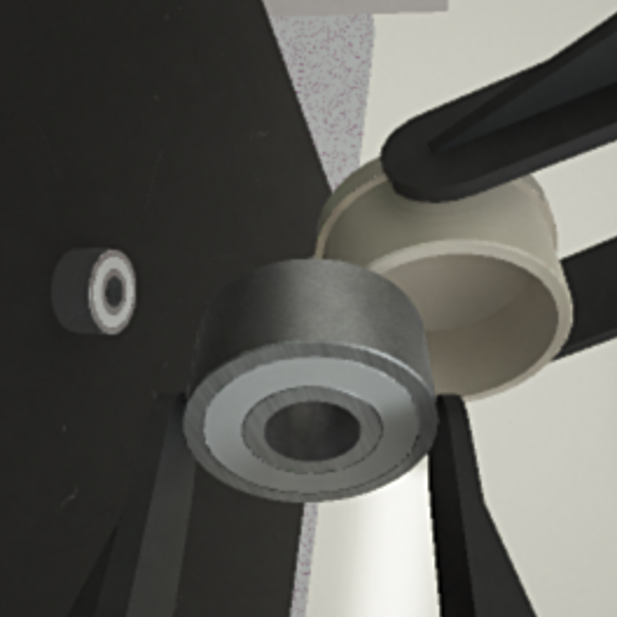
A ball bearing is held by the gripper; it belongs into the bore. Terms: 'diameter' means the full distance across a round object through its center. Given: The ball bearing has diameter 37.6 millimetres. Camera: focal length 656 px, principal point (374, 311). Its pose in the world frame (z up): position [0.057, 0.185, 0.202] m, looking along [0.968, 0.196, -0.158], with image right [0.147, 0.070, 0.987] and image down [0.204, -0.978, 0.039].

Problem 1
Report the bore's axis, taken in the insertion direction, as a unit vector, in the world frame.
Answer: [0.50, 0.85, -0.17]
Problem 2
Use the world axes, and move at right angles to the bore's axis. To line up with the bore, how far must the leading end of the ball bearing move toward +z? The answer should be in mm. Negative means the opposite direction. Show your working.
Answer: Move to the right ≈ 22.6 mm, along [0.13, 0.12, 0.98]
Move further from the camera ≈ 2.1 mm, along [0.86, -0.51, -0.05]
z: 22.6 × 0.98 + 2.1 × -0.05 = 22.0 mm
Answer: 22.0
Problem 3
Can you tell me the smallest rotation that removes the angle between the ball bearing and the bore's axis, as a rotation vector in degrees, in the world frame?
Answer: [2, 0, 5]
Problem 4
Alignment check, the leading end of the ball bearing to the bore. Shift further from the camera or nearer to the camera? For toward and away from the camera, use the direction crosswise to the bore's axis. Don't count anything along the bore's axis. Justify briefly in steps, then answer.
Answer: Leading end at (313, 348), bore at (446, 335)
Gap along the axis ≈ 3.0 mm
Pushed straight in, it lands at (313, 334)
Its miss has a component of 7.9 px nearer to the camera
Scale that way ≈ 3.8 px/mm
Offset = 7.9 / 3.8 = 2.1 mm
Answer: Further
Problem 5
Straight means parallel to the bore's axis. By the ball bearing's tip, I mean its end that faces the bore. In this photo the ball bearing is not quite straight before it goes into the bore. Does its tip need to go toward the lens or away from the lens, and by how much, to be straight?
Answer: Toward the lens, 6°
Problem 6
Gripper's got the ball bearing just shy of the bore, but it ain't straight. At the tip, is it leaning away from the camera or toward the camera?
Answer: Away
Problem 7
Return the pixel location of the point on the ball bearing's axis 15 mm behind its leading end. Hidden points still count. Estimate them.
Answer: (312, 419)
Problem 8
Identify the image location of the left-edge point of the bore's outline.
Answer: (335, 341)
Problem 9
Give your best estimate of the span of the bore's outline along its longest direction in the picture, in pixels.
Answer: 224 px
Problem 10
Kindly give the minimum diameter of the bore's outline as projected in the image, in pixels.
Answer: 144 px
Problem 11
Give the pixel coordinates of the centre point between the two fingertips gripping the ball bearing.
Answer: (313, 408)
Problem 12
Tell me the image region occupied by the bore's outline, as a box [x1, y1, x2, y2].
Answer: [336, 254, 558, 399]
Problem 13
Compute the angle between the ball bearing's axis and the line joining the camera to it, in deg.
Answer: 45°
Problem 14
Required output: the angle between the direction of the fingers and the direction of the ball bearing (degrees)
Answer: 6°
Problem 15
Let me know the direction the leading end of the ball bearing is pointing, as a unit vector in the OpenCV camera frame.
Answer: [-0.07, -0.66, 0.74]
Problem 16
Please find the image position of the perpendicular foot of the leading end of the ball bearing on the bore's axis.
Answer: (448, 349)
